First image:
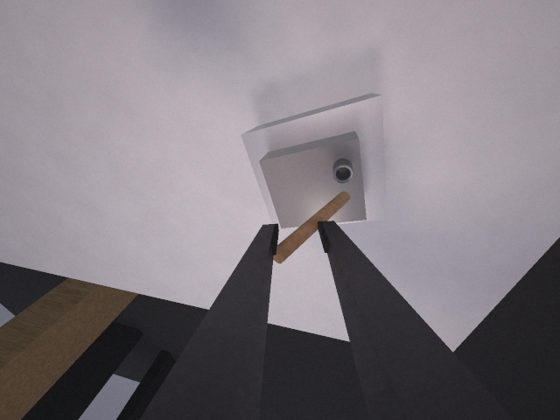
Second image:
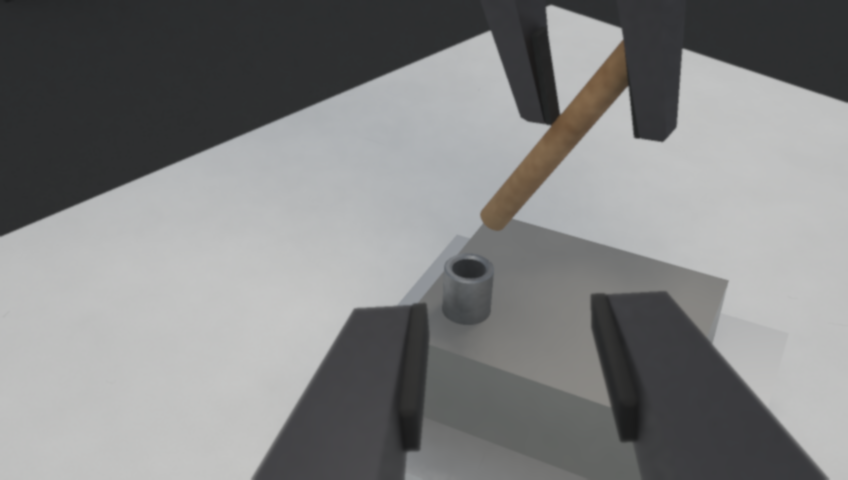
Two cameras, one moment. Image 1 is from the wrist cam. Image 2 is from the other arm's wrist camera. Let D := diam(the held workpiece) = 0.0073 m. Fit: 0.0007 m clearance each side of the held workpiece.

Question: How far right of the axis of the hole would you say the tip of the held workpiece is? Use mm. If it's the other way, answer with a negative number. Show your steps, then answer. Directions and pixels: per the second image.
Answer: Tip at (492, 219), hole at (469, 266)
Gap along the axis ≈ 7.8 mm
Pushed straight in, it lands at (490, 244)
Its miss has a component of 19.8 px right
Scale that way ≈ 3.92 px/mm
Offset = 19.8 / 3.92 = 5.1 mm
Final answer: 5.1
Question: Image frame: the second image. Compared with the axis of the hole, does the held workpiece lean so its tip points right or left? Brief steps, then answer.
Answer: Tip at (492, 219)
50 mm back along its center line: (604, 88)
If it were straight, that would be at (507, 33)
The difference has a component of 98.4 px right
At about 4.53 px/mm, that's 98.4 / 4.53 = 21.7 mm
Its rear end leans asin(21.7 / 50) = 26° that way, so its tip points left
Final answer: Left
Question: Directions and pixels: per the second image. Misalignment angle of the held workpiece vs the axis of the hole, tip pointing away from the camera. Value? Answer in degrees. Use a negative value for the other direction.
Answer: 15
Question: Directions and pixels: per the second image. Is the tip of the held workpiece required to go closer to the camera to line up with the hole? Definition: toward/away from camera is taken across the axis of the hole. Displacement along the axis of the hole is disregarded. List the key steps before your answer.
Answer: The second image: tip at (492, 219), hole at (469, 266)
The first image: tip at (344, 196), hole at (343, 174)
Let g be the gap along the axis, d the offset away from the second image's camera, and s the offset to the right in the second image
s ≈ 5.1 mm
In the second image it looks 12.6 mm out along the axis: 0.81 g + 0.59 d - 0.01 s = 12.6
In the first image it looks 13.9 mm out along the axis: 0.36 g + 0.86 d + 0.36 s = 13.9
Solving: g = 7.8 mm, d = 10.8 mm
Final answer: Yes
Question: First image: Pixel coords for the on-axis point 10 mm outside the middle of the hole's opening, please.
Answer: (343, 180)
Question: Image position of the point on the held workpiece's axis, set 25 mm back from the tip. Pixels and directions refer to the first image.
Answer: (323, 215)
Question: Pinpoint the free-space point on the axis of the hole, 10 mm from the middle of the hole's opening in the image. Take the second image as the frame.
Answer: (471, 234)
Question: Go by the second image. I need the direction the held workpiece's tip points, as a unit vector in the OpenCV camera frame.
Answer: [-0.43, 0.55, 0.71]
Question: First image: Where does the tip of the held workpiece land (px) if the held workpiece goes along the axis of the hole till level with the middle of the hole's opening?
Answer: (344, 191)
